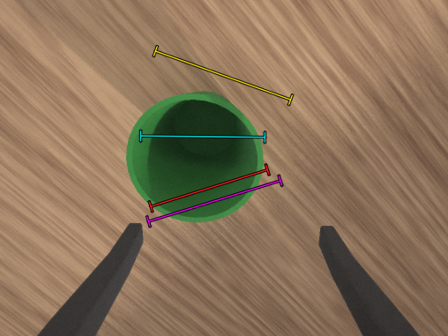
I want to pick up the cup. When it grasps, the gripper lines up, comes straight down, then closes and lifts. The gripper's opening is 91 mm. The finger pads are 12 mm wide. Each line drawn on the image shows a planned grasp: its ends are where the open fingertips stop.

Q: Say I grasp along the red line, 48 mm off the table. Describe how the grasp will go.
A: It slips out as the fingers close.
